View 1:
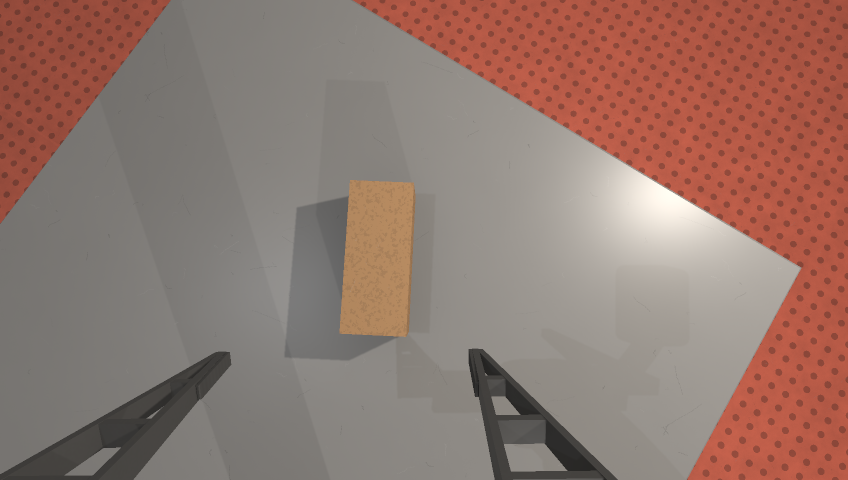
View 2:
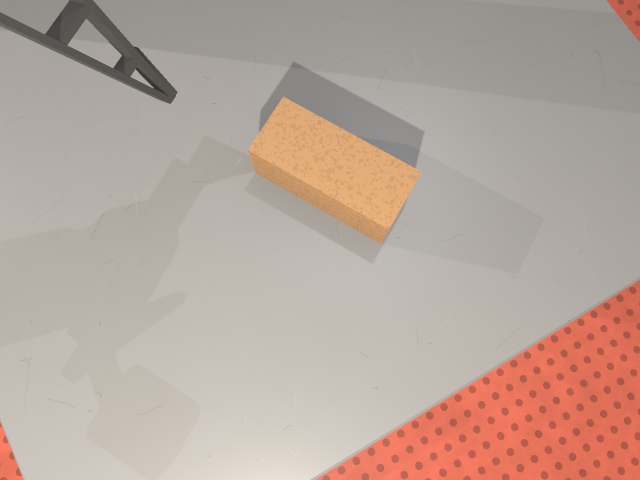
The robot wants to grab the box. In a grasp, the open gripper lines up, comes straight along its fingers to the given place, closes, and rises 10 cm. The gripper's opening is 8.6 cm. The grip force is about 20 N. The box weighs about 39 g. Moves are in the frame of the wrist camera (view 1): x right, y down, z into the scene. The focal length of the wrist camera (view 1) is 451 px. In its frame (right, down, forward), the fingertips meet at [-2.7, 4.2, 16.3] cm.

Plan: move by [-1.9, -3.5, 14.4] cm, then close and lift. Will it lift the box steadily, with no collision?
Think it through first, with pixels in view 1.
Open fingertips: [293, 251] and [419, 249]
Their height above the table: 1.6 cm
Way in: clear.
The fingers overlap it by 2.6 cm from their tips.
Width at the pads: 4.0 cm
Once gripped, the pads press on it head-on.
Weight: about 39 g
Center of mass: [380, 259]
The pads can hold that.
Answer: Yes

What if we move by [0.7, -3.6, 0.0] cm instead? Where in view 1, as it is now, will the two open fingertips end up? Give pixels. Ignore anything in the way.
[249, 257] and [487, 254]

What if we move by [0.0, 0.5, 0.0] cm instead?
[230, 372] and [468, 369]
